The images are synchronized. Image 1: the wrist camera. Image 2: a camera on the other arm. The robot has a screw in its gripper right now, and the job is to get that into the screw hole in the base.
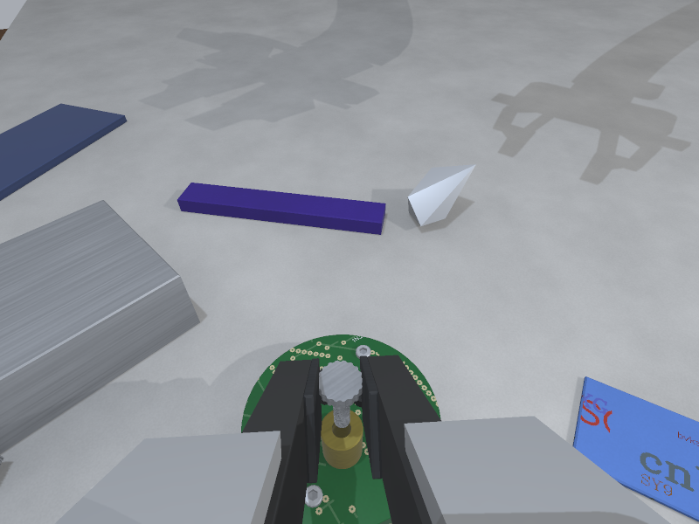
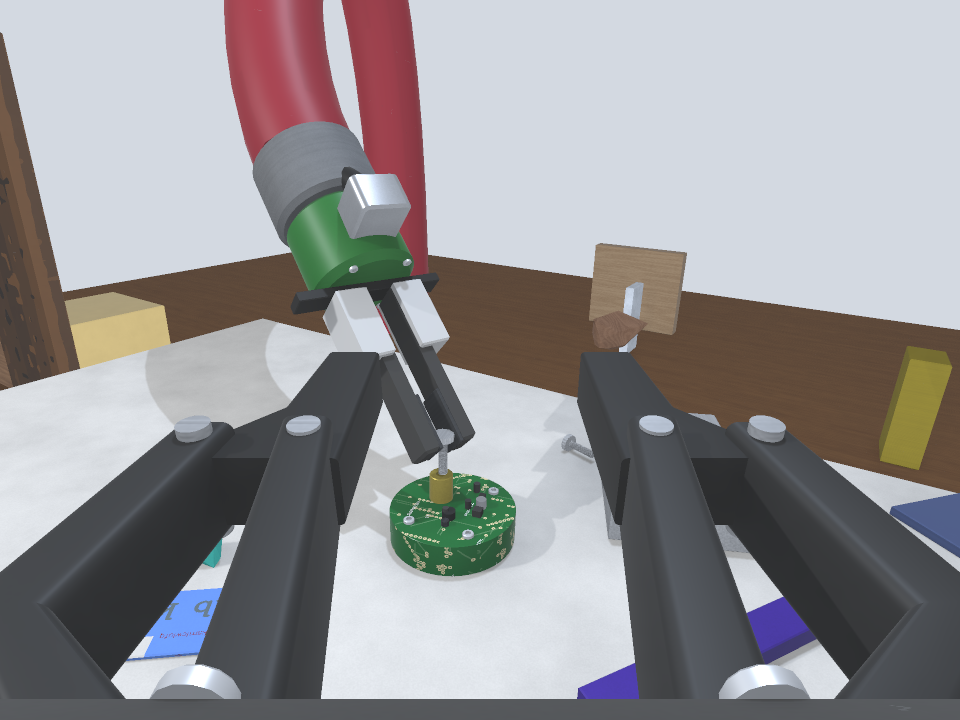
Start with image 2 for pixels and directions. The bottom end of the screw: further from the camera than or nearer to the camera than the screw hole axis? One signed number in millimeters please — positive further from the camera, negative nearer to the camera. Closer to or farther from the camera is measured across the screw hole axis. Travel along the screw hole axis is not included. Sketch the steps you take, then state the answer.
Image 2: tip at [442, 472], screw hole at [441, 473]
Image 1: tip at [342, 420], screw hole at [341, 428]
Let g be the gap along the axis, d the offset away from image 2's camera, and s the offset to the right in image 2
s ≈ 0.9 mm
In image 2 it looks 0.4 mm out along the axis: 0.85 g + 0.52 d = 0.4
In image 1 it looks 2.2 mm out along the axis: 0.4 g - 0.73 d + 0.55 s = 2.2
Solving: g = 1.4 mm, d = -1.6 mm
Final answer: -1.6
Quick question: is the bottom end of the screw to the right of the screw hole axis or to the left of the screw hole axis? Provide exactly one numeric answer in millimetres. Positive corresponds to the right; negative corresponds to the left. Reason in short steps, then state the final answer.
Tip at [442, 472], screw hole at [441, 473]
Gap along the axis ≈ 1.4 mm
Pushed straight in, it lands at [442, 475]
Its miss has a component of 1.6 px to the right
Scale that way ≈ 1.83 px/mm
Offset = 1.6 / 1.83 = 0.9 mm
Final answer: 0.9
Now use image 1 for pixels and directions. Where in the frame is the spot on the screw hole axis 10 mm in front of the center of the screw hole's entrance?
[340, 413]
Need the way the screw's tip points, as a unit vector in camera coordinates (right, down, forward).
[0.01, 0.71, 0.70]
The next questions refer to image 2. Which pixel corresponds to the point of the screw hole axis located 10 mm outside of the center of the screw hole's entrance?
[441, 457]
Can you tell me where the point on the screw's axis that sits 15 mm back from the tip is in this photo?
[442, 448]
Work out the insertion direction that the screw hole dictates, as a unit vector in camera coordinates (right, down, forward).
[-0.02, 0.94, 0.35]
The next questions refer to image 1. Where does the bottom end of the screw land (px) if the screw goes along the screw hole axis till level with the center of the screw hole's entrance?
[342, 422]
